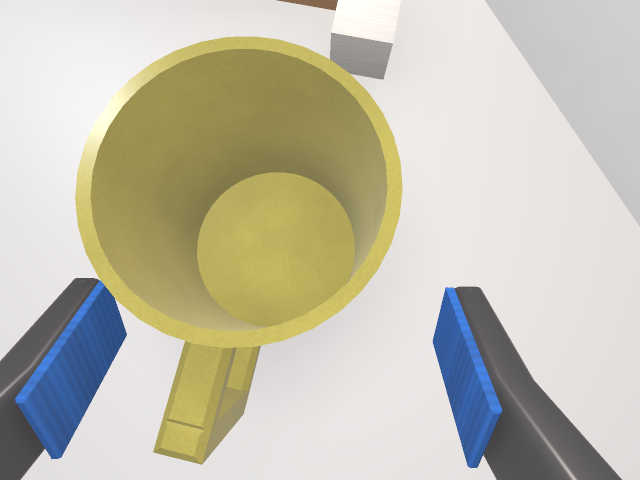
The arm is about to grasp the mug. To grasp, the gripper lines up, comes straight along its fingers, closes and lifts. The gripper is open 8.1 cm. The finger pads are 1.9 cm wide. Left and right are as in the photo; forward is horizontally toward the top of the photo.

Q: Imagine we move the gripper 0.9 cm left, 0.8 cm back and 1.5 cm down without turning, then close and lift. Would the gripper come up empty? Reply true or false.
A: false

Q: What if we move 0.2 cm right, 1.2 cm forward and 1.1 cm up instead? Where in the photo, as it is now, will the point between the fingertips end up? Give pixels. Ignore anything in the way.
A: [282, 257]

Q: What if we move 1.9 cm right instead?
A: [355, 311]
